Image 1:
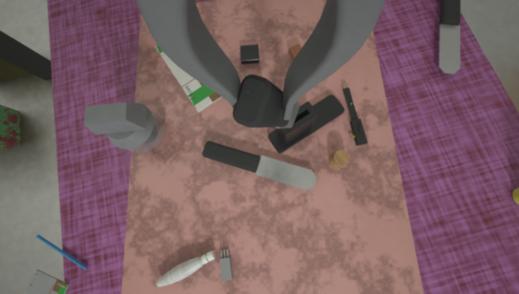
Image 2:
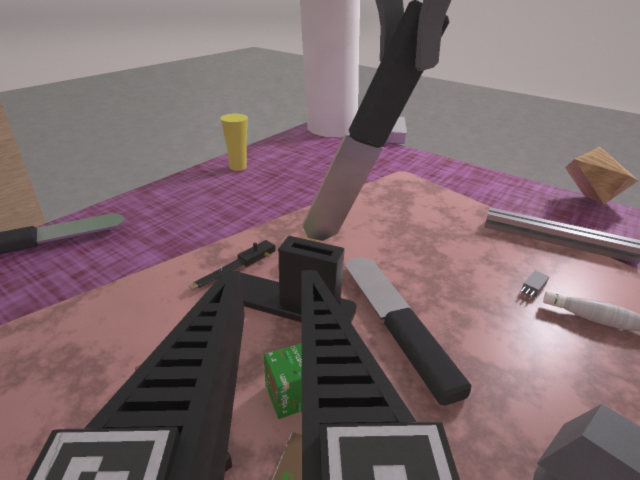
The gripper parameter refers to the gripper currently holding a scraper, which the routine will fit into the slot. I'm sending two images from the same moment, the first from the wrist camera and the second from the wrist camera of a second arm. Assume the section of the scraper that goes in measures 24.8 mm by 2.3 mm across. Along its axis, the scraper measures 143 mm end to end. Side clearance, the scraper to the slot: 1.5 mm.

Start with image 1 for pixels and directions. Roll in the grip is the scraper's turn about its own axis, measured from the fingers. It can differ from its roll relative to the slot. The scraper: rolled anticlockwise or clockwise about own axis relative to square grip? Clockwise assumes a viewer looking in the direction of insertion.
Clockwise

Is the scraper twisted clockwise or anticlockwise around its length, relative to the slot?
Anticlockwise

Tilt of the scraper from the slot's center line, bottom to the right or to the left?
Right

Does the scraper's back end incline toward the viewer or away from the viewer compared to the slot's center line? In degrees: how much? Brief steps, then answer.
Bottom at [295, 115]
50 mm back along its center line: [287, 113]
If it were straight, that would be at [301, 93]
The difference has a component of 20.0 px toward the viewer
At about 1.17 px/mm, that's 20.0 / 1.17 = 17.1 mm
Its back end leans asin(17.1 / 50) = 20° that way, so its bottom points away from the viewer
Answer: Toward, 20°

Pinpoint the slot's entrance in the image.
[297, 117]

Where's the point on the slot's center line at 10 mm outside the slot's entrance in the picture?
[298, 114]

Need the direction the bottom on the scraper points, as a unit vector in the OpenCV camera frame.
[0.29, -0.09, 0.95]

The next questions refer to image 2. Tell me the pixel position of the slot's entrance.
[311, 248]

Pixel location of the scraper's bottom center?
[315, 238]

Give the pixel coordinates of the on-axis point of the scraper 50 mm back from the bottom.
[348, 173]

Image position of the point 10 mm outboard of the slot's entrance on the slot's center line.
[311, 235]

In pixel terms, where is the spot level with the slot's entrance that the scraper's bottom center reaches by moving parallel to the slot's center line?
[314, 249]

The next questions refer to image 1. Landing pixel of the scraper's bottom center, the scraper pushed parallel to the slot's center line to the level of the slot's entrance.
[295, 118]

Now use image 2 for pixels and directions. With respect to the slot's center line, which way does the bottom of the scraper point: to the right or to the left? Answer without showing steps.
Left

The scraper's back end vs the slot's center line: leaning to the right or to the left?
Right

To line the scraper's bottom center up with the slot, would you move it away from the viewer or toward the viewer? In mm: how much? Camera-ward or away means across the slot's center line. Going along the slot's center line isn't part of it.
Away, 1.4 mm
